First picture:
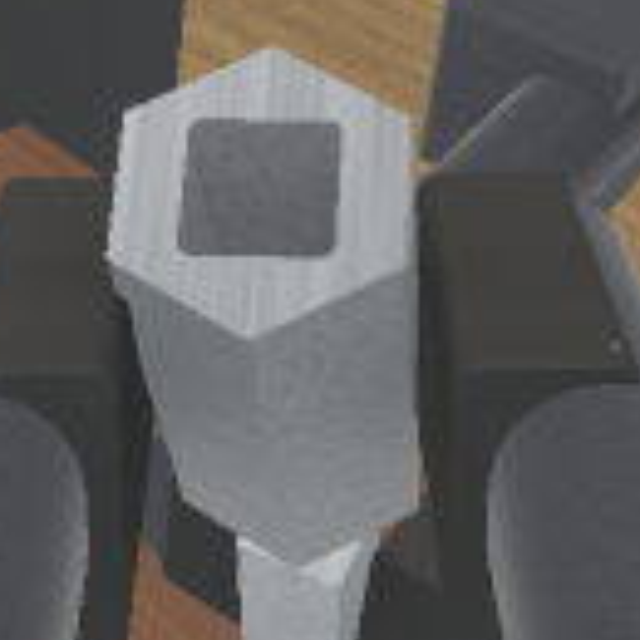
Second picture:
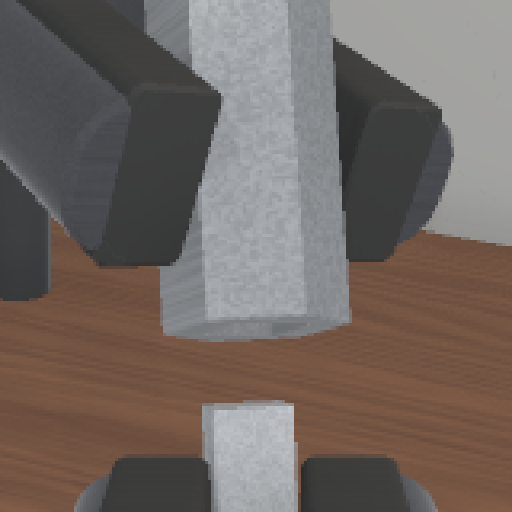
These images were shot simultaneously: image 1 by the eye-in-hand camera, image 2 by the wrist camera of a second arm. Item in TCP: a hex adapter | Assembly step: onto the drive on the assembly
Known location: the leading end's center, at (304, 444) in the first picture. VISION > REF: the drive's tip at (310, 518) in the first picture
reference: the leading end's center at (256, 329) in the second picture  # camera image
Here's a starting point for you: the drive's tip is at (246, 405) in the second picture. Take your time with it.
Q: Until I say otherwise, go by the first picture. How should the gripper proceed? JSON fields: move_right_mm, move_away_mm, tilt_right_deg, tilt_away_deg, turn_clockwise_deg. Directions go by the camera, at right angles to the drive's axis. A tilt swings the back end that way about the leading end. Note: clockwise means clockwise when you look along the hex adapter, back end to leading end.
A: {"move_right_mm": 0.5, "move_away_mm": -2.1, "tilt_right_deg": 4, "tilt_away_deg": 8, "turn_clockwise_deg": 21}
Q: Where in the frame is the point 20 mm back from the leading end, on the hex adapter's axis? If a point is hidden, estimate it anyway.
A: (286, 336)
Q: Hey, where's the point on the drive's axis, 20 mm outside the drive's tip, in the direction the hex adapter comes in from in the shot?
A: (310, 392)
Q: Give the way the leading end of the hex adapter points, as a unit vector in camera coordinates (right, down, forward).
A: [0.09, 0.51, 0.85]
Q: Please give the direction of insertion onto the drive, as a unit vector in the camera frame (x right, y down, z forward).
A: [0.02, 0.62, 0.78]
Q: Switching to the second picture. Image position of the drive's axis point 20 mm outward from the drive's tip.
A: (238, 230)
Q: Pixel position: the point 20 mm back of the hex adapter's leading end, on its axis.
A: (246, 156)
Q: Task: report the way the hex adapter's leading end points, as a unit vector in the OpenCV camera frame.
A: [0.06, 1.00, -0.06]
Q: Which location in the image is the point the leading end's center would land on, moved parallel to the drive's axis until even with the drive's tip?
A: (259, 405)
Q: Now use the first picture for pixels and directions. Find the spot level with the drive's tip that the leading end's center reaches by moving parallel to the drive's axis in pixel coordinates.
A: (304, 495)
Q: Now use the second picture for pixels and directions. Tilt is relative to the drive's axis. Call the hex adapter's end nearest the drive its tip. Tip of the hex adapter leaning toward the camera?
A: Yes
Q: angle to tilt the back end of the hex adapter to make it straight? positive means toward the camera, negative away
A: +8°
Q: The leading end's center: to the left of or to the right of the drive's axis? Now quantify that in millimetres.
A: 1.5 mm right
